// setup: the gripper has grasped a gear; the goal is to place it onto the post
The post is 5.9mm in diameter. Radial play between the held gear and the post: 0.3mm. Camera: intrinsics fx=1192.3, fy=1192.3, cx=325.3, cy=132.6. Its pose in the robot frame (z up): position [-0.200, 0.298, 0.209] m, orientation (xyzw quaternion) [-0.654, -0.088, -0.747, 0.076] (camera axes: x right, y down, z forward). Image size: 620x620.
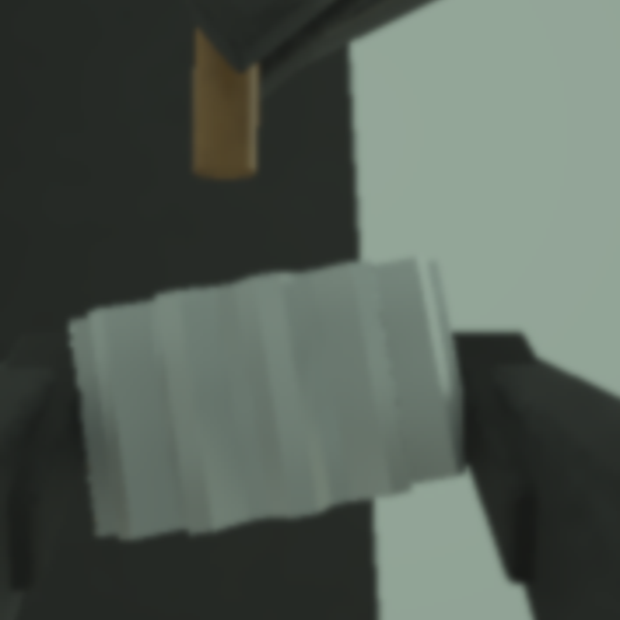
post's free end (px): [224, 172]
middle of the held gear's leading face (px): [256, 293]
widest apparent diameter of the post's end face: 63 px
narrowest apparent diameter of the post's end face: 12 px
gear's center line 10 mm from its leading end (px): [273, 401]
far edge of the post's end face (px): [225, 178]
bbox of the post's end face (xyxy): [193, 165, 256, 178]
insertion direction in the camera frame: [-0.01, -0.97, 0.23]
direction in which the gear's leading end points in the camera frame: [-0.17, -0.97, 0.20]
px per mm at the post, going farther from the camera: 2.1
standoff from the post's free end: 11 mm
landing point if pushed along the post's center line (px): [256, 173]

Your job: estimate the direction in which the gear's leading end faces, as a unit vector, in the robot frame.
[-0.01, 0.98, -0.18]

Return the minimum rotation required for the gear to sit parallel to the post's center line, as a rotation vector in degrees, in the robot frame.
[10, 0, -1]

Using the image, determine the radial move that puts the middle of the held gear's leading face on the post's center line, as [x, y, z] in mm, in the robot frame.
[-0.6, 0.0, -3.0]

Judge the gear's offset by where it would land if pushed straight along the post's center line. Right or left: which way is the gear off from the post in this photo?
It's off to the right.

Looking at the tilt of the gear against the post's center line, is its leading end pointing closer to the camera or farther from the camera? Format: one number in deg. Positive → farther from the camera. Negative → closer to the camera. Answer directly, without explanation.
-1

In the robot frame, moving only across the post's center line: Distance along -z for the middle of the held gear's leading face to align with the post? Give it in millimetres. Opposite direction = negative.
+3
